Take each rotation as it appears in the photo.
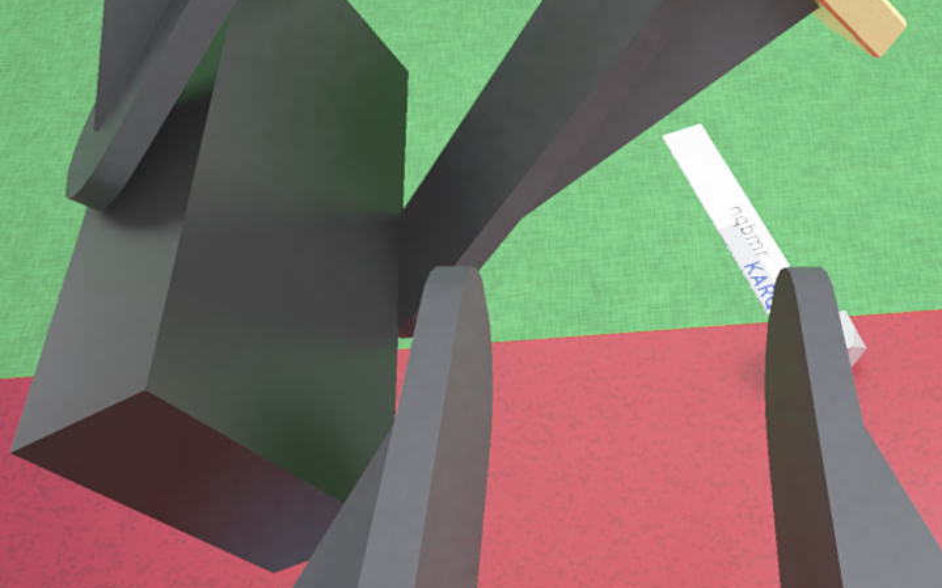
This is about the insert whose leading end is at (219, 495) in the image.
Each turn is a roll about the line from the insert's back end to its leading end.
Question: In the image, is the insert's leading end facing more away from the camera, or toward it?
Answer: toward
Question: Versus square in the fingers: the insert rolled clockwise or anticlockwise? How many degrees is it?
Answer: 18° clockwise
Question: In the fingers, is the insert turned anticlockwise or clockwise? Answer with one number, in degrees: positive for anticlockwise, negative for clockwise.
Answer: -18
